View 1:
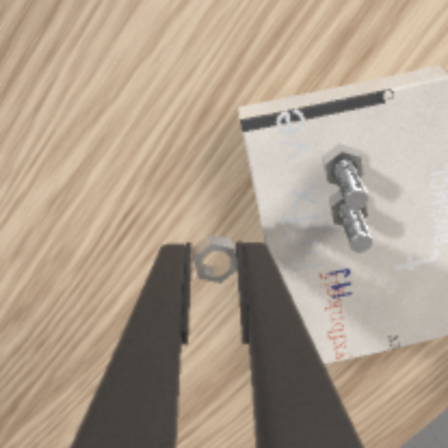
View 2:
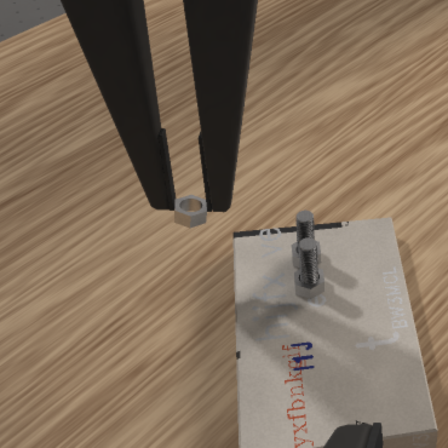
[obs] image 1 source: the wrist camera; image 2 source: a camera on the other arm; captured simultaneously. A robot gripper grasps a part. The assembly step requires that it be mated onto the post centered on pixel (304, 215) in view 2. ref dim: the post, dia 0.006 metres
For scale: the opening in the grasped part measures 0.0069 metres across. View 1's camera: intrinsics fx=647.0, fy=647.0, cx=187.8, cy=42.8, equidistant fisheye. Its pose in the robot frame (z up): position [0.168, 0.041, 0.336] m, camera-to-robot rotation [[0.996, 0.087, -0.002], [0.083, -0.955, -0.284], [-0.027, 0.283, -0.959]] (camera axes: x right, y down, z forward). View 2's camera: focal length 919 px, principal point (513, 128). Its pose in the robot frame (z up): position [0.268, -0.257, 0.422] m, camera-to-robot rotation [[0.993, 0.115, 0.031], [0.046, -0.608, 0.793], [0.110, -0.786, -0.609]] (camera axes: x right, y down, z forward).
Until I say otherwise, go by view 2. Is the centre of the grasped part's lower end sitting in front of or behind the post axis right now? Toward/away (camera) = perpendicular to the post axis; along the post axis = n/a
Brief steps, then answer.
View 2: leading end at (190, 217), post at (304, 215)
View 1: leading end at (213, 253), post at (356, 200)
Let g be the gap along the axis, d the offset away from view 2's camera, and s the offset to the right in view 2
s ≈ -35.9 mm
In view 2 it looks 1.5 mm out along the axis: 0.73 g + 0.69 d + 0.05 s = 1.5
In view 1 it looks -0.8 mm out along the axis: 0.55 g - 0.82 d + 0.16 s = -0.8
Solving: g = 6.3 mm, d = -1.8 mm
So: in front
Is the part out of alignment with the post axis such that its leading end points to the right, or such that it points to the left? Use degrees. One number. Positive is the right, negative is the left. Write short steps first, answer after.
Leading end at (190, 217)
10 mm back along its center line: (192, 192)
If it were straight, that would be at (186, 194)
The difference has a component of 5.2 px to the right
At about 3.39 px/mm, that's 5.2 / 3.39 = 1.5 mm
Its rear end leans asin(1.5 / 10) = 9° that way, so its leading end points to the left
So: -9
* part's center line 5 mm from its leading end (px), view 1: (216, 263)
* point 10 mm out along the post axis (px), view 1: (365, 222)
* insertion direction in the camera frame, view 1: [0.03, -0.28, 0.96]
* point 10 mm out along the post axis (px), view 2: (303, 193)
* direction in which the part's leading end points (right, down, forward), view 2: [-0.24, 0.83, 0.51]
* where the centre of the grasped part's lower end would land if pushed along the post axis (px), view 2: (192, 232)
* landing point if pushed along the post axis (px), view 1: (212, 238)
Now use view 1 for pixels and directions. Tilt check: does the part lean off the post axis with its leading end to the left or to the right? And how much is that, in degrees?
left, 9°
